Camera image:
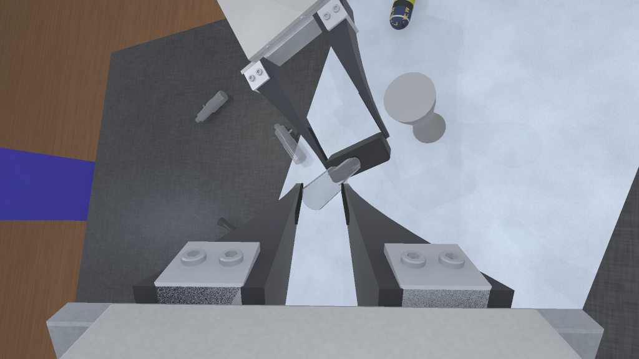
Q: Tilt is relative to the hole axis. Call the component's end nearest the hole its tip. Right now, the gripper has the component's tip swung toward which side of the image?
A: Right

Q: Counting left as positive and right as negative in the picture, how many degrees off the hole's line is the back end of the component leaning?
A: 14°

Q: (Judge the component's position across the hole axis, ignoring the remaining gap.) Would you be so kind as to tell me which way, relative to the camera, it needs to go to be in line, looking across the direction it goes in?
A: Away from the camera

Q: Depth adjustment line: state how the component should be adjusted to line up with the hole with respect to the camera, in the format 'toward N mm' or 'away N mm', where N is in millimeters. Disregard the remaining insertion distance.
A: away 9 mm

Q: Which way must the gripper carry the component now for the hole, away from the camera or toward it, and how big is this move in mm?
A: Away from the camera, 9 mm.

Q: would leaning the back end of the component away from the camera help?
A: no
